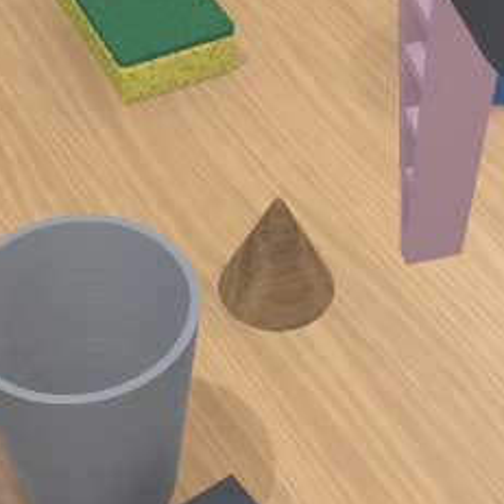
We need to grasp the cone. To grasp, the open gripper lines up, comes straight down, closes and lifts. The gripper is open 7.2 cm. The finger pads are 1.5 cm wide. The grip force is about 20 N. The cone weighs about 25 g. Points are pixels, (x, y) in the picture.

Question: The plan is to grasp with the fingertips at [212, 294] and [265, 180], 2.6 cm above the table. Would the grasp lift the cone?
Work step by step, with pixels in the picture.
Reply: Way in: clear.
The fingers overlap it by 0.9 cm from their tips.
They meet a corner or a slope.
That's too steep for friction to hold.
Answer: No
